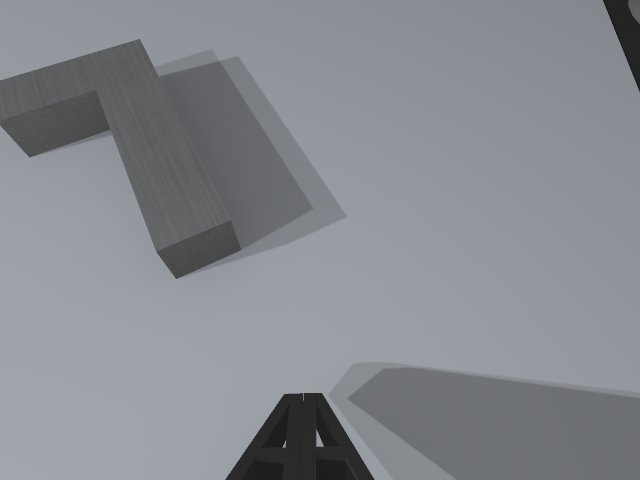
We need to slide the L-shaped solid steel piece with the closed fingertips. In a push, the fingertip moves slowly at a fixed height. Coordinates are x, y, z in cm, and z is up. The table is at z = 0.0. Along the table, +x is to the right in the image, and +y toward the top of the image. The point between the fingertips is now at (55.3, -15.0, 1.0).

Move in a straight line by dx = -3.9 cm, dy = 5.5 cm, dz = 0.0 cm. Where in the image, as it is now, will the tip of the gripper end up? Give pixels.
(177, 211)

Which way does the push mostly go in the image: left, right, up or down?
up

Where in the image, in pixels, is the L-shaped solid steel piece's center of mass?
(129, 134)

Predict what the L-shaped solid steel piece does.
It slides along with almost no turn.

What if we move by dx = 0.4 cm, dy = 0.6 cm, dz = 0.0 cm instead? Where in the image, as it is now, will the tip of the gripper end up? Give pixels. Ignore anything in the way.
(321, 378)

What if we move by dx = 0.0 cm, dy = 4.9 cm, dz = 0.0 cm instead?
(307, 226)

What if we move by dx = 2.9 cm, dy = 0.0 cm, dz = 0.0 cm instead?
(428, 404)
